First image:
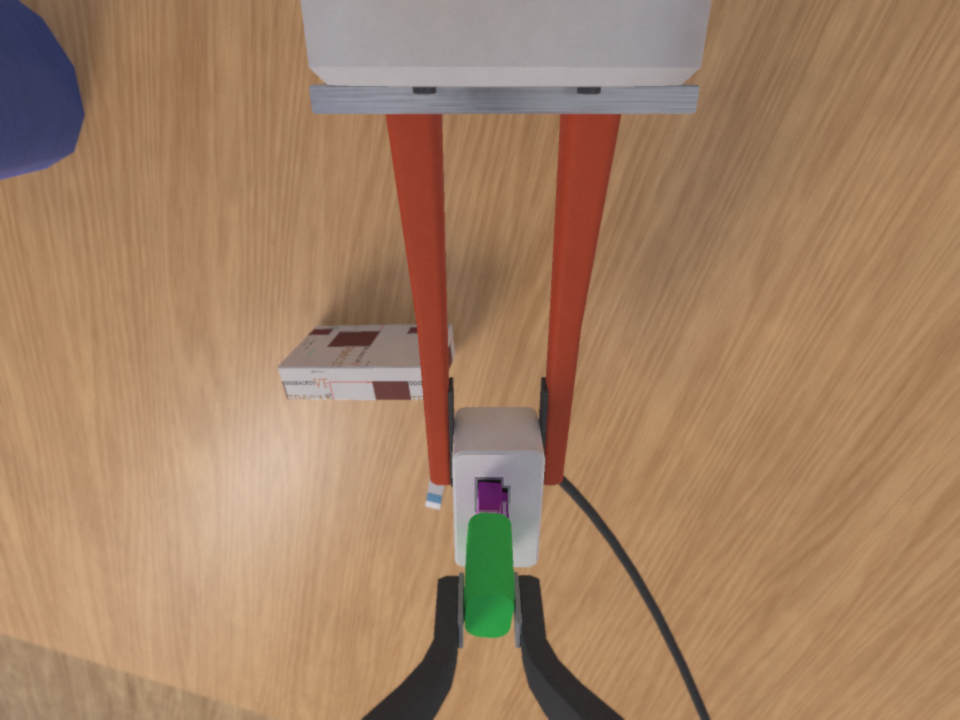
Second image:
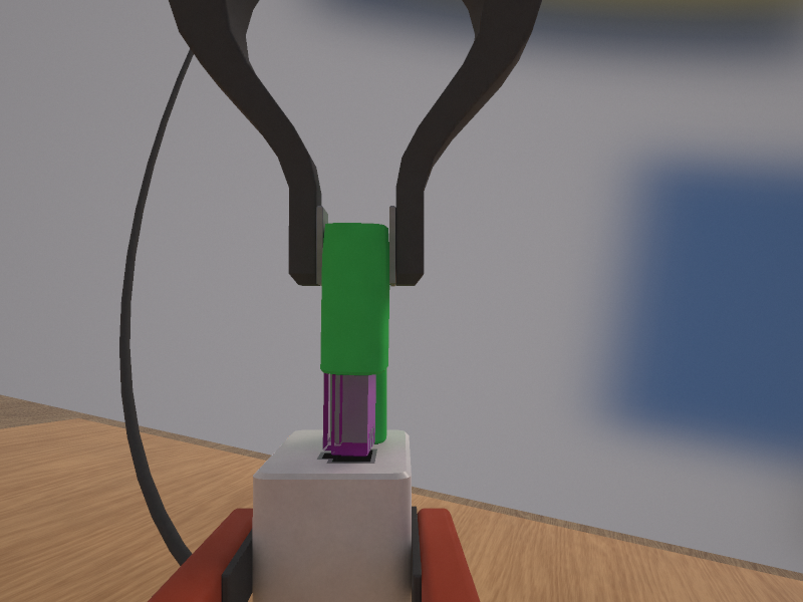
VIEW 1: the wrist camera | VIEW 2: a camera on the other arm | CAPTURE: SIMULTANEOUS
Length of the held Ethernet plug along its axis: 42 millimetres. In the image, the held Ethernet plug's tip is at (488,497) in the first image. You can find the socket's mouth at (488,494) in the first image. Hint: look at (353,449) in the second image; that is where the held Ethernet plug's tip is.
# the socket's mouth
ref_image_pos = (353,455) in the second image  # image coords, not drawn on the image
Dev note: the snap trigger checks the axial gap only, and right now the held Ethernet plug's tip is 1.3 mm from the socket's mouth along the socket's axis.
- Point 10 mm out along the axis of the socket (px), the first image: (489,518)
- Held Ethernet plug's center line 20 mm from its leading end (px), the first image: (488,546)
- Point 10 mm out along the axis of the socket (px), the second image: (353,403)
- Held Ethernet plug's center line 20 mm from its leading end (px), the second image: (355,343)
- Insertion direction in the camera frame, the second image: [0.00, 1.00, -0.02]
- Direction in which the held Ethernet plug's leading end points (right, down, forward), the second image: [-0.02, 1.00, 0.02]
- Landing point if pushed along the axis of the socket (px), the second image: (353,455)
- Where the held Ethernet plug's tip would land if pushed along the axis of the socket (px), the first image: (488,494)
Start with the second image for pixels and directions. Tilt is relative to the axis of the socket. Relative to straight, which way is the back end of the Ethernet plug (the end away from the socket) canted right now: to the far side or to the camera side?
Camera side
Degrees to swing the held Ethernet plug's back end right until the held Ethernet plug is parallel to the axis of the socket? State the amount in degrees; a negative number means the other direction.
-1
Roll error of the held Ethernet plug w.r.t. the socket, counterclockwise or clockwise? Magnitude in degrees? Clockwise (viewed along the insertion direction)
5° clockwise
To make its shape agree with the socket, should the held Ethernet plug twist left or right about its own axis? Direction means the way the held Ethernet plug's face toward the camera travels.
Right
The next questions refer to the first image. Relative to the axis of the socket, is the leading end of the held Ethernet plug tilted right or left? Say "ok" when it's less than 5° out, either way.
ok
